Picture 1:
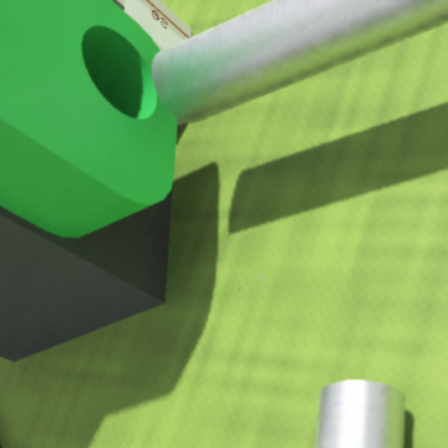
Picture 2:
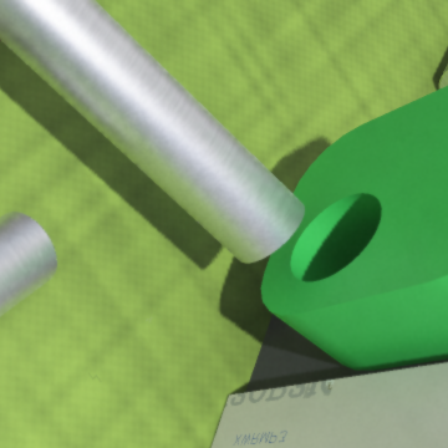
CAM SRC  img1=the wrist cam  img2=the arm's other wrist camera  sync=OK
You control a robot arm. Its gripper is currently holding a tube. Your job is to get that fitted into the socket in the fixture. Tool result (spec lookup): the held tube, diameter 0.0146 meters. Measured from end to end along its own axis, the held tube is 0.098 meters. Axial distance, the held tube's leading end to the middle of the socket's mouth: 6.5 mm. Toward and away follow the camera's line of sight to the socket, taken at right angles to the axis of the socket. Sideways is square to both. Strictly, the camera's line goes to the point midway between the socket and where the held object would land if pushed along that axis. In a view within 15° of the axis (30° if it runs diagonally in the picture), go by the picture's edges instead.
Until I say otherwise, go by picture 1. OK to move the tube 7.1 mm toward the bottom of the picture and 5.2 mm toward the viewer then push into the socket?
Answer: No. That move goes the wrong way. Tilt the tube's tail end 3° toward the top of the picture and 5° away from the viewer, pivoting on its tip. Shift the tube 7.1 mm toward the top of the picture and 5.2 mm toward the viewer. Then guide it straight in.
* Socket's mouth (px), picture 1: (120,72)
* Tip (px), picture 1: (179,87)
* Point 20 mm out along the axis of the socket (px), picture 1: (200,30)
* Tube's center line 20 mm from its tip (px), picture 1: (258,53)
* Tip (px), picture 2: (269,231)
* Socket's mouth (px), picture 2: (334,237)
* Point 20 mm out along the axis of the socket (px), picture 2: (254,174)
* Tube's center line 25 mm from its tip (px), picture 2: (176,143)
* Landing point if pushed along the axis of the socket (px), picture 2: (294,250)
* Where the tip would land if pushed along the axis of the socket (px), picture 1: (155,99)
